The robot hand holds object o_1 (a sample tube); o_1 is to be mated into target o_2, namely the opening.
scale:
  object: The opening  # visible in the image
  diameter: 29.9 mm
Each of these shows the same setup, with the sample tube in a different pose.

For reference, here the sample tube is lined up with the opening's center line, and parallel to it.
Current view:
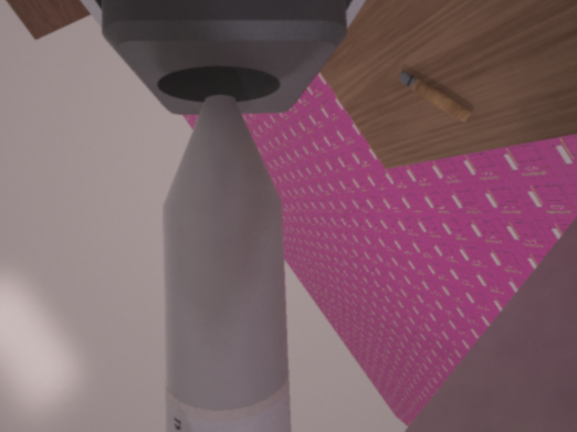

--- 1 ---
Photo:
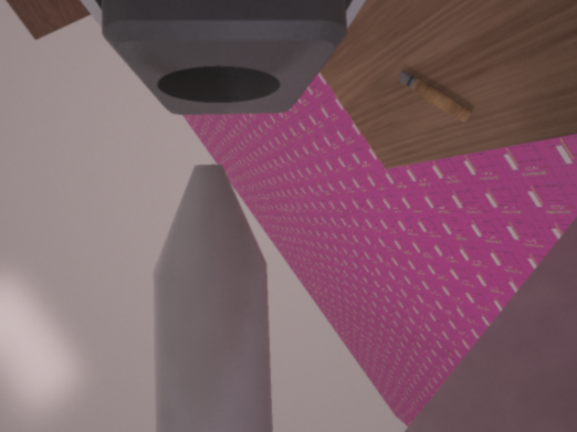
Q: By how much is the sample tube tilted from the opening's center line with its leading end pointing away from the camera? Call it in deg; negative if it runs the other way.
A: 0
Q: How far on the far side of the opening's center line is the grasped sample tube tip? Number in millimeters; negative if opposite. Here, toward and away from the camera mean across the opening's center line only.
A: 5.4
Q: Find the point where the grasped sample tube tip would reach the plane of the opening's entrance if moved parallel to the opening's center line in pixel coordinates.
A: [206, 93]

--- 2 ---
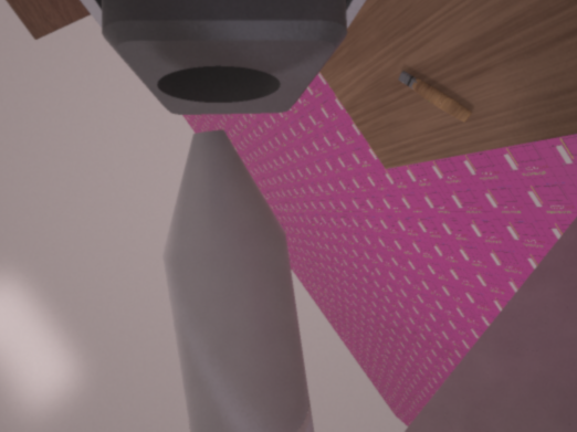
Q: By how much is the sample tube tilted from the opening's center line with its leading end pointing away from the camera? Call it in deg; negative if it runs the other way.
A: -5
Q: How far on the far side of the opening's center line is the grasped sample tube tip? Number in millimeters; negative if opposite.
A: -5.0
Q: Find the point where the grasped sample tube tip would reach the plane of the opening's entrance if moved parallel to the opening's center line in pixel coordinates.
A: [207, 81]
